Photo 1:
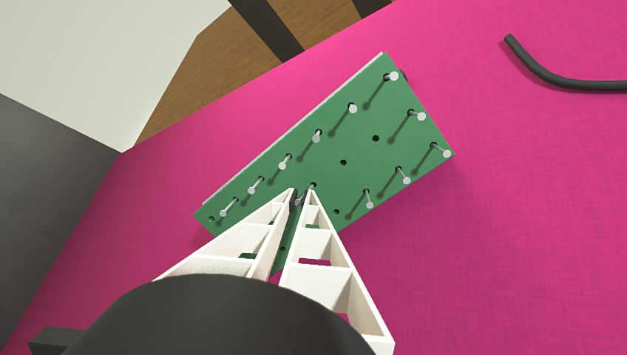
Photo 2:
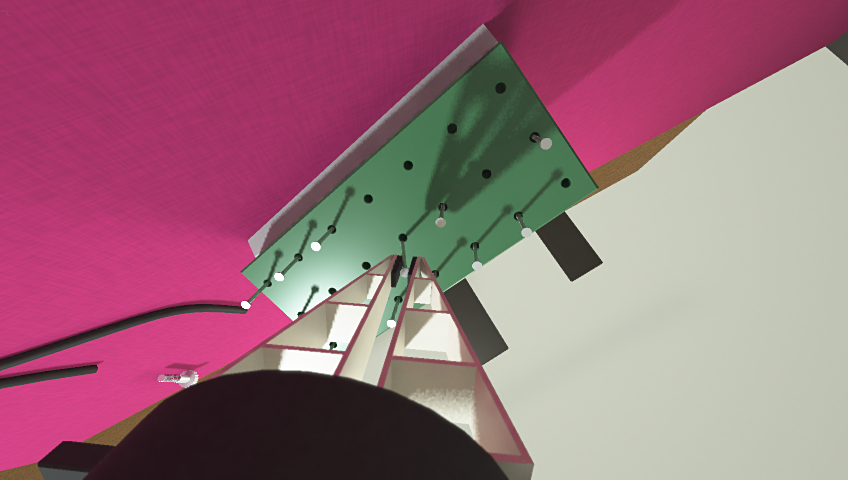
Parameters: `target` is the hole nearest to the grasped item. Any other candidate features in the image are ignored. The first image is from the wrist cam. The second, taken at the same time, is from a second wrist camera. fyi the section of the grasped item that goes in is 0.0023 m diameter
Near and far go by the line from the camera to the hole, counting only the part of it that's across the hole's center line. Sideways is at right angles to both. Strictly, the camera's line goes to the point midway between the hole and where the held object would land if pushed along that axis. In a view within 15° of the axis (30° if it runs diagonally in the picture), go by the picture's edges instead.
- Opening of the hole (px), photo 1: x=313, y=185
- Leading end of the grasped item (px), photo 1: x=313, y=184
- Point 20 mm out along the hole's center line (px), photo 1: x=310, y=195
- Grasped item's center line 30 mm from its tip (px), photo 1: x=301, y=198
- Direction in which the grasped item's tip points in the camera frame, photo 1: [0.25, -0.30, 0.92]
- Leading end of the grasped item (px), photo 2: x=402, y=240
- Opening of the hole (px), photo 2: x=402, y=237
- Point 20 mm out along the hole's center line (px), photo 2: x=397, y=251
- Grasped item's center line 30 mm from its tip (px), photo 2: x=404, y=264
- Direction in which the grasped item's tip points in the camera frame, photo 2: [-0.10, -0.41, 0.90]
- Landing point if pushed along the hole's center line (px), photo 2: x=402, y=239
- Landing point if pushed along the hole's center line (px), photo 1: x=313, y=183

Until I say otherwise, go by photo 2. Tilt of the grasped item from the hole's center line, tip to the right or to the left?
Left

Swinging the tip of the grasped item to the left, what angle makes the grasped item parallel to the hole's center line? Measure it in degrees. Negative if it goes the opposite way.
-10

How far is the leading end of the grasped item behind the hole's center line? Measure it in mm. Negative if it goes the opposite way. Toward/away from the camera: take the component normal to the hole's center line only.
1

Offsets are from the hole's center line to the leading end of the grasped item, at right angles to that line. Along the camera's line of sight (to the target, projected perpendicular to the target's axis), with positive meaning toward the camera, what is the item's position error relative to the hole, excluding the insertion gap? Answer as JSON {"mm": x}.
{"mm": -1}

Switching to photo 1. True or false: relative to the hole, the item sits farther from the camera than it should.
False
